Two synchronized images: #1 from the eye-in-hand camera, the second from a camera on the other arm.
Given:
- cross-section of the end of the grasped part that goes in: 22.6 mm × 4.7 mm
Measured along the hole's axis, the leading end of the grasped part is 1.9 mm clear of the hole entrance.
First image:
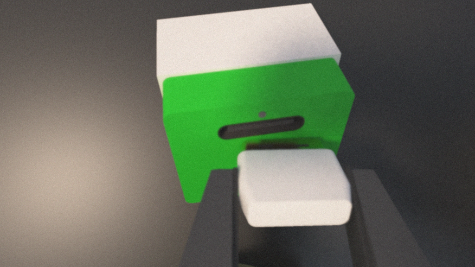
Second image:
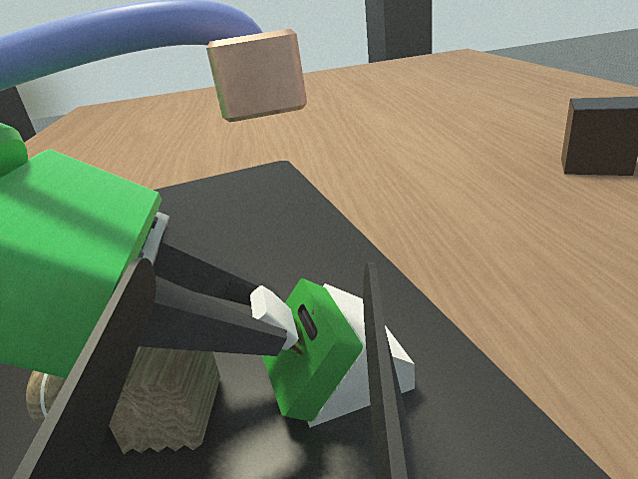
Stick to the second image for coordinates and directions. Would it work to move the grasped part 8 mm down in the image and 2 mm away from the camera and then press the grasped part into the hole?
Not yet. That move goes the wrong way. Swing the grasped part's back end 19° down in the image and 3° away from the camera, pivoting on its leading end. Roll it 3° counterclockwise, as seen from its back end. Shift the grasped part 8 mm up in the image and 2 mm away from the camera. Then guide it straight in.
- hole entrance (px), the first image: (261,127)
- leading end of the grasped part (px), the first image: (281,145)
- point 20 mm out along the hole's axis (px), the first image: (278,191)
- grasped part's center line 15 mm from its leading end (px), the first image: (290,179)
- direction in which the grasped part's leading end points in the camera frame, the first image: [-0.03, -0.51, 0.86]
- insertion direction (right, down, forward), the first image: [-0.15, -0.74, 0.65]
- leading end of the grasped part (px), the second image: (299,339)
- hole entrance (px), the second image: (307,321)
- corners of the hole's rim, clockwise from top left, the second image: (302,303), (318,332), (312,341), (297,311)
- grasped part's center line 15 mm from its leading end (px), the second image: (277,319)
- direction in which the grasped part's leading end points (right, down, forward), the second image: [0.61, 0.66, 0.44]
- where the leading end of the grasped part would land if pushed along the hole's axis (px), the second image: (303,340)
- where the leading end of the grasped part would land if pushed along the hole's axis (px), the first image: (279,140)
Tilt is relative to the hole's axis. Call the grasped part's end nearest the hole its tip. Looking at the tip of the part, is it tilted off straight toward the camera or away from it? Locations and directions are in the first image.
Away
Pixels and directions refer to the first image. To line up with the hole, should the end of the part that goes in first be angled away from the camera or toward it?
toward
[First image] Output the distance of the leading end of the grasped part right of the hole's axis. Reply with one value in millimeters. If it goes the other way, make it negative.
4
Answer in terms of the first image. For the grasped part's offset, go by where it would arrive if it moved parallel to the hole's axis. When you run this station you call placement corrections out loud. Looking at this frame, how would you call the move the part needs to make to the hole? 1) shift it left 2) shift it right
1
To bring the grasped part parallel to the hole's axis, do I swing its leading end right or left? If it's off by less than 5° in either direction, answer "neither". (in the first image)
neither
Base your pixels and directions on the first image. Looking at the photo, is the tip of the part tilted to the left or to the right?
To the right.
